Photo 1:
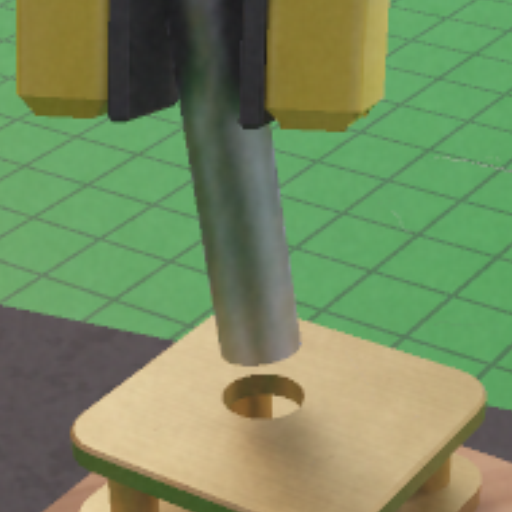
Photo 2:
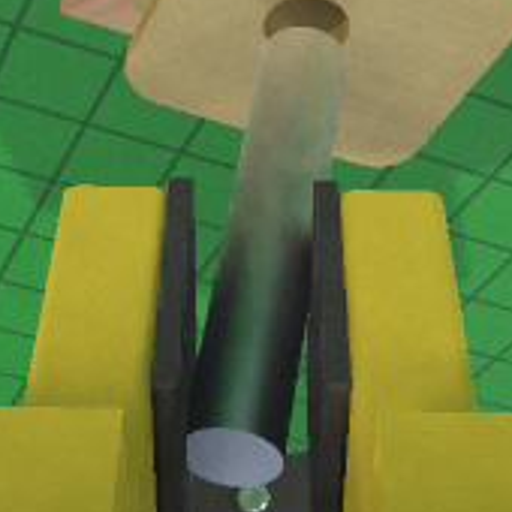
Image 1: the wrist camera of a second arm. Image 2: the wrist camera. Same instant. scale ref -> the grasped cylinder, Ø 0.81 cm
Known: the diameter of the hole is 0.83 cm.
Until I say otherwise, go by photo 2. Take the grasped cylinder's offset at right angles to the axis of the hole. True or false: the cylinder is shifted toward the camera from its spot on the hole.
True
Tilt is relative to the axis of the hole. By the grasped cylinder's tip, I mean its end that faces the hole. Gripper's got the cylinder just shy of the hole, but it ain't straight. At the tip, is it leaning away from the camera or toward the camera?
Away
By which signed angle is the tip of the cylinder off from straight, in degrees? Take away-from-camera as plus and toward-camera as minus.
+6°
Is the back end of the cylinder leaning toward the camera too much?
Yes
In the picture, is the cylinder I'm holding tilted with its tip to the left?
No
